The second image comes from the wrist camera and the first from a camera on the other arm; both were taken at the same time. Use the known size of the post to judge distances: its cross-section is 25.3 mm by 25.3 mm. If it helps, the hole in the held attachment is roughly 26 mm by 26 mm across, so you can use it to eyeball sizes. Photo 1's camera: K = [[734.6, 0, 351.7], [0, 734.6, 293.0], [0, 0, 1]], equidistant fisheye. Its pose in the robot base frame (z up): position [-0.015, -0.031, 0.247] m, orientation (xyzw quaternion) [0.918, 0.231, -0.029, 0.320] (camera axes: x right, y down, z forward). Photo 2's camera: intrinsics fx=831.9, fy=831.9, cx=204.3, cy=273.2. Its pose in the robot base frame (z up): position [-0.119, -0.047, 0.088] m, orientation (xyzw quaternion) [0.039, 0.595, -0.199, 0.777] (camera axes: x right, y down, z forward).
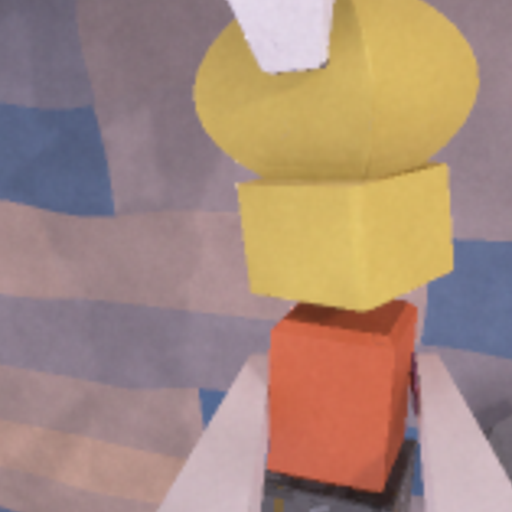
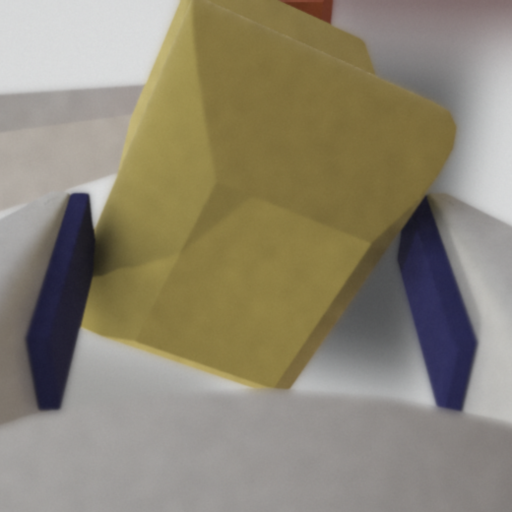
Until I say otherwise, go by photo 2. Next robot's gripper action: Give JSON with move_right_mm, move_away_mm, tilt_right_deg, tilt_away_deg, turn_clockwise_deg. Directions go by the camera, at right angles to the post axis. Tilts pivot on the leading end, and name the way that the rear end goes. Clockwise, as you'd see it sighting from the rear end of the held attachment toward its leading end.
{"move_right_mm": 2.0, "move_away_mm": -0.9, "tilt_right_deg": -1, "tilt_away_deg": 9, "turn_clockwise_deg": -24}
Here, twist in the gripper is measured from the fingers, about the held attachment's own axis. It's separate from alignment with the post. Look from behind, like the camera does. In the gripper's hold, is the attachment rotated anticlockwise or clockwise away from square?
It's rotated clockwise by 24 degrees.
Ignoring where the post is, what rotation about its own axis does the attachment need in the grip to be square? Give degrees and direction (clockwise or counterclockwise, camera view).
24° counterclockwise
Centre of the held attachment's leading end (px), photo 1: (353, 280)
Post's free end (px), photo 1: (348, 310)
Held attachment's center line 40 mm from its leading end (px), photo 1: (334, 81)
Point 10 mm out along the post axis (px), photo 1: (351, 264)
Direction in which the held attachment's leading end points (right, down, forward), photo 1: [0.09, 0.96, 0.28]
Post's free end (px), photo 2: (255, 59)
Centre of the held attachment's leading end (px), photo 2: (244, 87)
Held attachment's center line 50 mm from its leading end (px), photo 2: (246, 260)
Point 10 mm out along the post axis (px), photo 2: (256, 92)
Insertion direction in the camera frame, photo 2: [0.04, -0.71, 0.70]
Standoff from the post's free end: 7 mm
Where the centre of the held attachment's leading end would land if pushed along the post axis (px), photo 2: (244, 64)
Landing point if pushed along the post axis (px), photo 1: (350, 313)
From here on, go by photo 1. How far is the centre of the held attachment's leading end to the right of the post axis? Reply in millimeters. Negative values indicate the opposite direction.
0
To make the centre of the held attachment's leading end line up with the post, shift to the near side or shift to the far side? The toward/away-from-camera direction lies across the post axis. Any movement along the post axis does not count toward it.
Far side
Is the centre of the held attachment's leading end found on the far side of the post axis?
No
